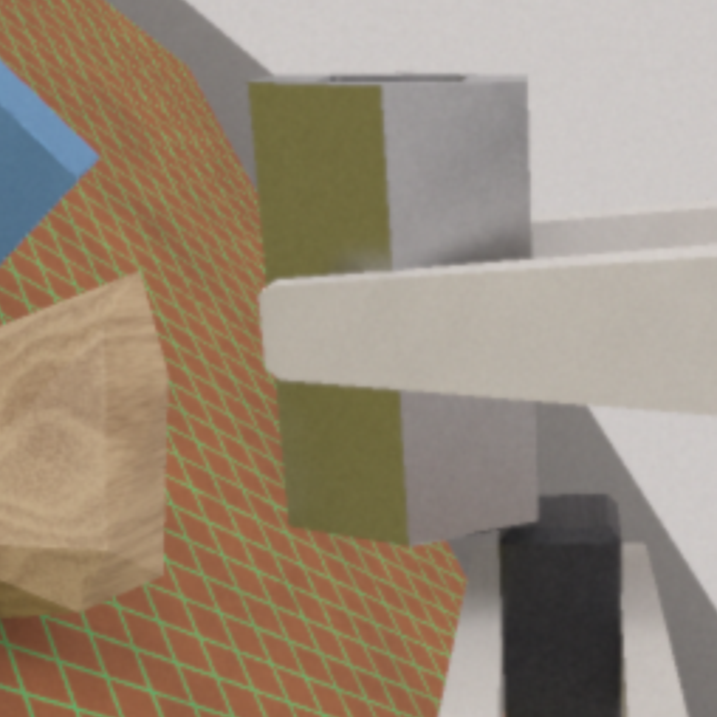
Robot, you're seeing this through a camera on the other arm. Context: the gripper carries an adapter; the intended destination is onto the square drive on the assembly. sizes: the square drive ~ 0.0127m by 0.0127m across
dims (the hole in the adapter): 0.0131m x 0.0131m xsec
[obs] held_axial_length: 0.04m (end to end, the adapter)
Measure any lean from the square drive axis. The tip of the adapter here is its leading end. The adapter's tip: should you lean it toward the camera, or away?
away
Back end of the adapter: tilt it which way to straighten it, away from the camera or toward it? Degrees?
Toward the camera, 3.0°
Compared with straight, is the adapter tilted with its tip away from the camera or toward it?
It's tilted with its tip toward the camera.
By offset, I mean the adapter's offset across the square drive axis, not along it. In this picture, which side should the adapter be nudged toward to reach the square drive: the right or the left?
It should be nudged toward the right.
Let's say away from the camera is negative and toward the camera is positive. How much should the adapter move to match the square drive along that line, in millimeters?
-2.8 mm
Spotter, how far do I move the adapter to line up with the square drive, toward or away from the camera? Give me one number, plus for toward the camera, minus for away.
-2.8 mm
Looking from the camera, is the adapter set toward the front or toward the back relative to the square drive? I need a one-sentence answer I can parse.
It is set toward the front.
